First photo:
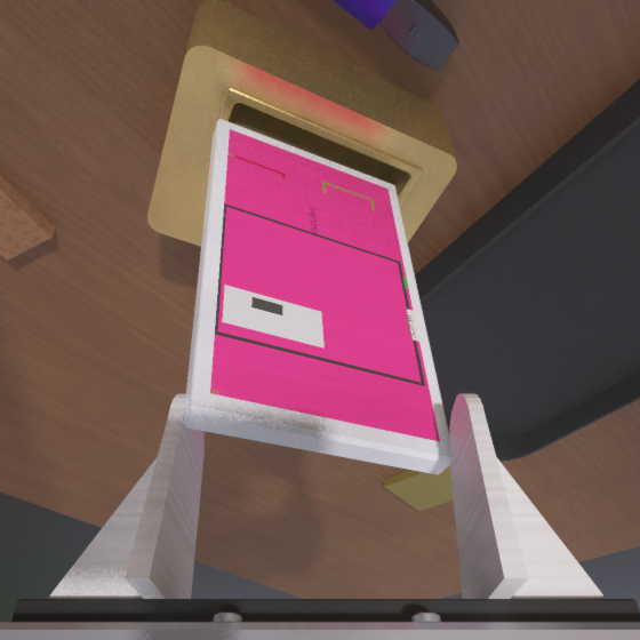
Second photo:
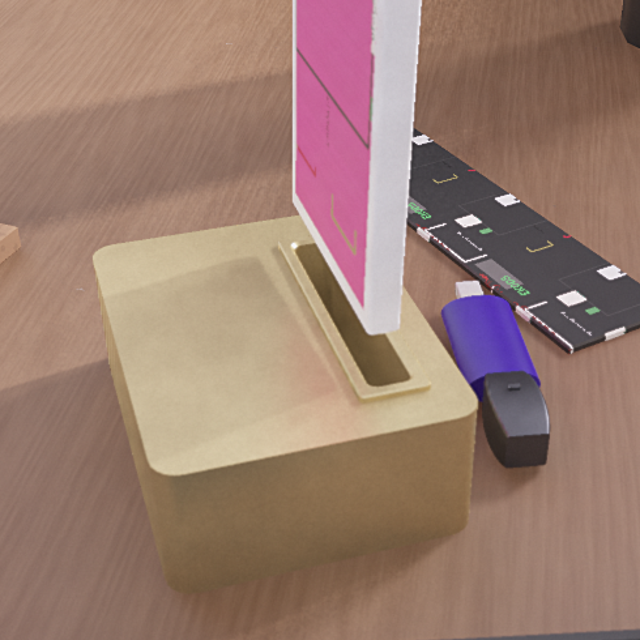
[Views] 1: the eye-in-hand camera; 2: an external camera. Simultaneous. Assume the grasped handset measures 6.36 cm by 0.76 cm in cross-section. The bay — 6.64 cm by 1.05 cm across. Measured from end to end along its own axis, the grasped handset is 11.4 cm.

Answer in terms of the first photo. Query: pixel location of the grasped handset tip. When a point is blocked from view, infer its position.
(307, 162)
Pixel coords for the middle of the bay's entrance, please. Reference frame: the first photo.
(322, 154)
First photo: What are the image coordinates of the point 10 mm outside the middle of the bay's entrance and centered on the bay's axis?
(322, 170)
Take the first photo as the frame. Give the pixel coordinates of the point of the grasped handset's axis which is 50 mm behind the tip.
(314, 258)
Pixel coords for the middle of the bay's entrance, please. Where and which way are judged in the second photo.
(347, 305)
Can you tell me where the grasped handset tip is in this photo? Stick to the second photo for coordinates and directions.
(341, 263)
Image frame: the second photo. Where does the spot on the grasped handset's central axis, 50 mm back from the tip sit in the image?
(347, 69)
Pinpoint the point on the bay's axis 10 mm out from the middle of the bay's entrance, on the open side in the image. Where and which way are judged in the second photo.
(347, 270)
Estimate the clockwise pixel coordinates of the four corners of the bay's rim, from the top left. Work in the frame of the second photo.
(291, 243), (329, 237), (414, 377), (369, 386)
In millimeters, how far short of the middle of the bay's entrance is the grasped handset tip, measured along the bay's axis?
8.8 mm
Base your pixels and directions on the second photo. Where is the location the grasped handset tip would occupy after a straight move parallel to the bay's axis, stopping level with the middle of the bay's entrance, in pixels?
(341, 293)
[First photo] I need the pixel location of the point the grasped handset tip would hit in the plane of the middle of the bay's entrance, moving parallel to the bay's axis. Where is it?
(307, 147)
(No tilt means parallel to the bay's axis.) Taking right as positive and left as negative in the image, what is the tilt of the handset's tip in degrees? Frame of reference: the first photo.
-2.2°
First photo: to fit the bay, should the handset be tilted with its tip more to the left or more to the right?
right
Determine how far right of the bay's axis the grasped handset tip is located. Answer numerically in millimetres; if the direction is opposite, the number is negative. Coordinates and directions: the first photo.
-5.0
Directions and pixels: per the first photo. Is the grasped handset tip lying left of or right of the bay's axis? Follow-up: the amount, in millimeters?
left, 5.0 mm
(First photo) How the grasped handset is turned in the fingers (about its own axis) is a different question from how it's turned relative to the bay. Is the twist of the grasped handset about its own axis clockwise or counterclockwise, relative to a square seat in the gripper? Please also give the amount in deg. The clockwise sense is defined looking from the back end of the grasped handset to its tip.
clockwise, 23.7°
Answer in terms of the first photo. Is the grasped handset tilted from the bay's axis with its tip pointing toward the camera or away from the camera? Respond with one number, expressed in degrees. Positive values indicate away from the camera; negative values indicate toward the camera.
0.8
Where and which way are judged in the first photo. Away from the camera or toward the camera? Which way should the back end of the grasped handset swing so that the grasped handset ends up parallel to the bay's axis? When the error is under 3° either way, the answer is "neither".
neither
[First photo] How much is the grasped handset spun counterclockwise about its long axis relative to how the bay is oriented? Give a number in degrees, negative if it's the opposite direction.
0.5
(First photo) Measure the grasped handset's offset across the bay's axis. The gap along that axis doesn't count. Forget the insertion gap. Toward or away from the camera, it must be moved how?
Away from the camera
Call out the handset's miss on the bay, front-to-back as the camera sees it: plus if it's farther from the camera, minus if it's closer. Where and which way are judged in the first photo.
-2.5 mm
